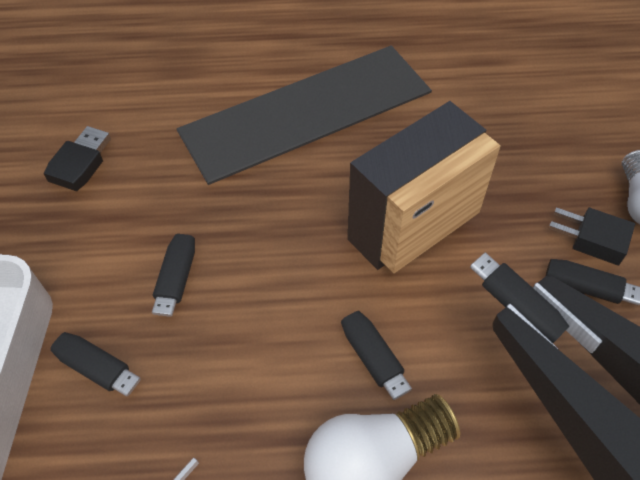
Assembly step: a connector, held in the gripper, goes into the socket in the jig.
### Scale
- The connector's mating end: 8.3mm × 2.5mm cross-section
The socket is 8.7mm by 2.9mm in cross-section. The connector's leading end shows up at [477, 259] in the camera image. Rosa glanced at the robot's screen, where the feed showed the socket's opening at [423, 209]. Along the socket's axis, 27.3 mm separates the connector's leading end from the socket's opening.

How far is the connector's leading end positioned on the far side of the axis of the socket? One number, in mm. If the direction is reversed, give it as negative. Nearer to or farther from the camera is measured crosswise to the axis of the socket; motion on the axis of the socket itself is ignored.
0
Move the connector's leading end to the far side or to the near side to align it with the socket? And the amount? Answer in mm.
0 mm
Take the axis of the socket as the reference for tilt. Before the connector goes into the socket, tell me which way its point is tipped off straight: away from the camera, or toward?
Toward
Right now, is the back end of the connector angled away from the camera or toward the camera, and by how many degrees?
Away from the camera, 9 degrees
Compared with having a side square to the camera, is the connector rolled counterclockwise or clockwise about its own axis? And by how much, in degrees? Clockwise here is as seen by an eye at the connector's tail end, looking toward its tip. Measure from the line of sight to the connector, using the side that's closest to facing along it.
clockwise, 33 degrees
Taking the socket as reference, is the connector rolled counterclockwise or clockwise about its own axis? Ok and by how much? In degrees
clockwise, 2 degrees
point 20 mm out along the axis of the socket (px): [462, 245]
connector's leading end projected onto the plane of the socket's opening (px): [423, 209]
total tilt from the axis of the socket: 9 degrees
